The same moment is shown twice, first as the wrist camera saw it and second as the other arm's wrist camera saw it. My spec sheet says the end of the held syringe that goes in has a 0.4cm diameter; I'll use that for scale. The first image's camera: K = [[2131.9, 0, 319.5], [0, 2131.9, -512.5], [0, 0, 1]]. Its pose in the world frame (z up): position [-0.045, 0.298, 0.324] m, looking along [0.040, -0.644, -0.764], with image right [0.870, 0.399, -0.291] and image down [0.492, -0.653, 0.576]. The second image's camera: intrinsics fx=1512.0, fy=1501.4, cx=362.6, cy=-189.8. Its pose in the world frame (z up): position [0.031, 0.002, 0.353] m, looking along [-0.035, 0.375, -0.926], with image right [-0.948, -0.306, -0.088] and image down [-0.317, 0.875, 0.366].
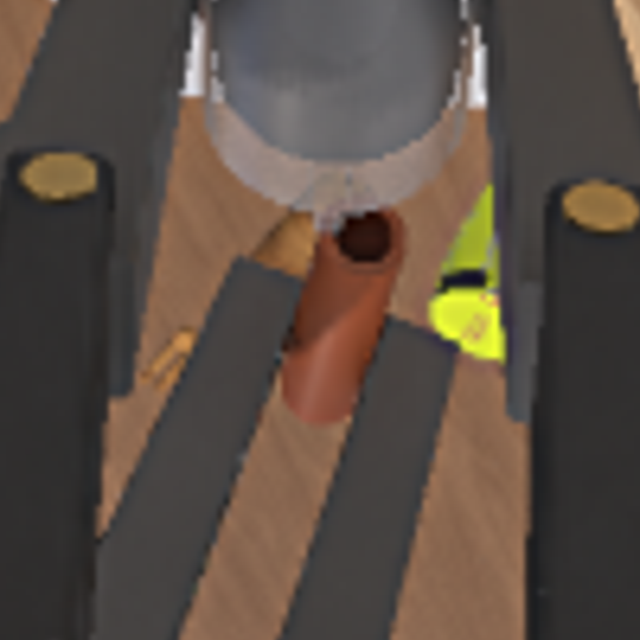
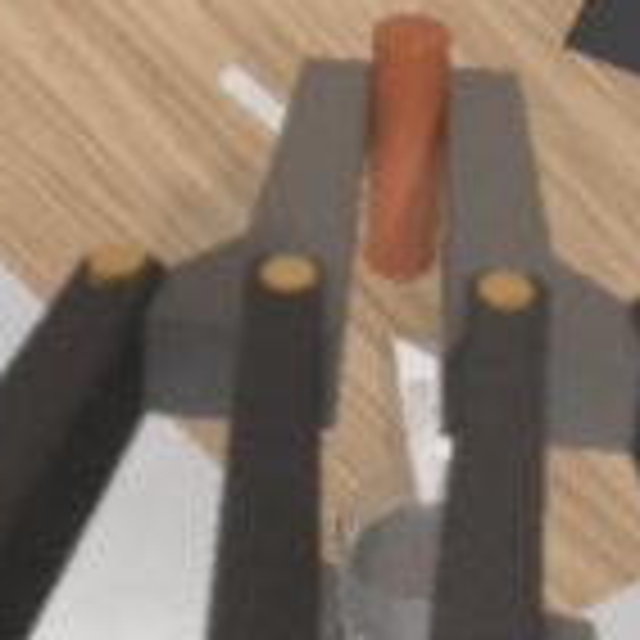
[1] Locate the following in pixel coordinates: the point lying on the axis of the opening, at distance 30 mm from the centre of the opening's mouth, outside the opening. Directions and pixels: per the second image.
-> (390, 451)

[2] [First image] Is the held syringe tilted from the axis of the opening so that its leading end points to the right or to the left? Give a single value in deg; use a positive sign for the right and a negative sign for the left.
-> +6

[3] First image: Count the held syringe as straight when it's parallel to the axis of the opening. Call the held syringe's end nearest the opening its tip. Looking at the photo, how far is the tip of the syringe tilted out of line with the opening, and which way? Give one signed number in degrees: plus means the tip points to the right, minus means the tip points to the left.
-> 6°

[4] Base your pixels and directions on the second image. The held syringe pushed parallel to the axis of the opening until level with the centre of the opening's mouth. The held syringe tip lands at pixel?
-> (424, 299)

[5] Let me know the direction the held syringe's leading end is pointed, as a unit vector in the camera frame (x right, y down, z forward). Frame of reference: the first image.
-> [-0.02, 0.75, 0.66]

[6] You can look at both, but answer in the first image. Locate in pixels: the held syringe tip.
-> (328, 218)

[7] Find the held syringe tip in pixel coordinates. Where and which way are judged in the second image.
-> (419, 387)

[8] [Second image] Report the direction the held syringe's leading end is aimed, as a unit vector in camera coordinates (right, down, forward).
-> [-0.07, -0.95, -0.30]

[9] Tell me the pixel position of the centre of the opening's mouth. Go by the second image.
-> (400, 257)

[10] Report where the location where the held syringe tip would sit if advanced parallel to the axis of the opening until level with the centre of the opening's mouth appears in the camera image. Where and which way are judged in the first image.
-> (310, 288)

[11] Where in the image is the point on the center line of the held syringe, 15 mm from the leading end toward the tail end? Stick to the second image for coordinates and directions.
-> (426, 489)

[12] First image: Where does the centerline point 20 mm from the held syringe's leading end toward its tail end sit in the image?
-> (334, 96)

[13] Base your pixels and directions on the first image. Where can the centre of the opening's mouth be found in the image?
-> (363, 234)

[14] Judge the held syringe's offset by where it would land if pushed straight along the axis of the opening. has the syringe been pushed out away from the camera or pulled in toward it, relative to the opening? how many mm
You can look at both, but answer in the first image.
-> pulled in toward the camera, 7.2 mm

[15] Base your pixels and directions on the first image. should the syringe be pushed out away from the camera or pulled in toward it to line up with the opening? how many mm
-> pushed out away from the camera, 7.2 mm

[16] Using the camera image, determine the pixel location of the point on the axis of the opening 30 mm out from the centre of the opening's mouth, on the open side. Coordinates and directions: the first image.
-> (413, 58)
